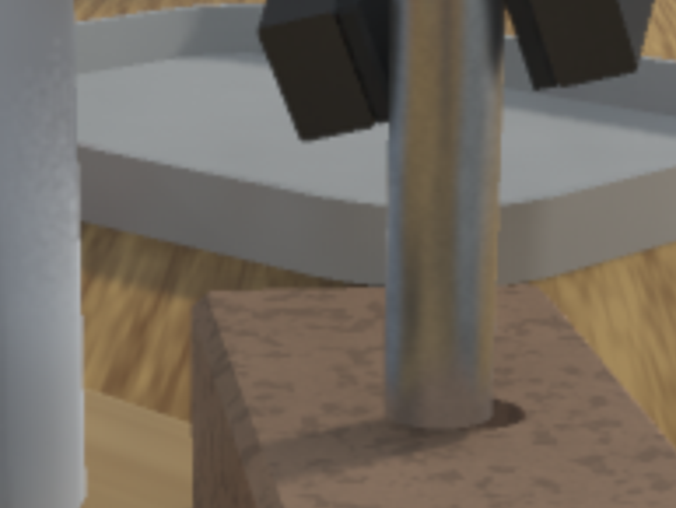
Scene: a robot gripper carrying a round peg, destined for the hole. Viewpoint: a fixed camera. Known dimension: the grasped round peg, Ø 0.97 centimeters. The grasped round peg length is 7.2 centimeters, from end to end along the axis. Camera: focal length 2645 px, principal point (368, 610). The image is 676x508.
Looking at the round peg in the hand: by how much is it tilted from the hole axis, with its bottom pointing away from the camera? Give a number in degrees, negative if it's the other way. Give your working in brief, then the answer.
Bottom at (437, 412)
30 mm back along its center line: (446, 73)
If it were straight, that would be at (446, 73)
The difference has a component of 0.0 px closer to the camera
At about 2.05 px/mm, that's 0.0 / 2.05 = 0.0 mm
Its tail end leans asin(0.0 / 30) = 0° that way
Final answer: 0

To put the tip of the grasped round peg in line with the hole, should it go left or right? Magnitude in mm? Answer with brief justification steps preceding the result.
Bottom at (437, 412), hole at (469, 412)
Gap along the axis ≈ 1.3 mm
Pushed straight in, it lands at (436, 426)
Its miss has a component of 32.6 px left
Scale that way ≈ 11.12 px/mm
Offset = 32.6 / 11.12 = 2.9 mm
Final answer: 2.9 mm right

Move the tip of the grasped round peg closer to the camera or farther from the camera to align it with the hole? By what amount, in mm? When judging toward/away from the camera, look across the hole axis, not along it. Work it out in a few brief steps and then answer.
Bottom at (437, 412), hole at (469, 412)
Gap along the axis ≈ 1.3 mm
Pushed straight in, it lands at (436, 426)
Its miss has a component of 14.8 px closer to the camera
Scale that way ≈ 3.29 px/mm
Offset = 14.8 / 3.29 = 4.5 mm
Final answer: 4.5 mm farther
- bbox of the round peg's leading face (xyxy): [382, 396, 491, 428]
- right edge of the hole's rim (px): (525, 414)
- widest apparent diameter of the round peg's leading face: 109 px
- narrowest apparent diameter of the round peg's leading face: 32 px
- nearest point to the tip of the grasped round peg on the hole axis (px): (470, 398)
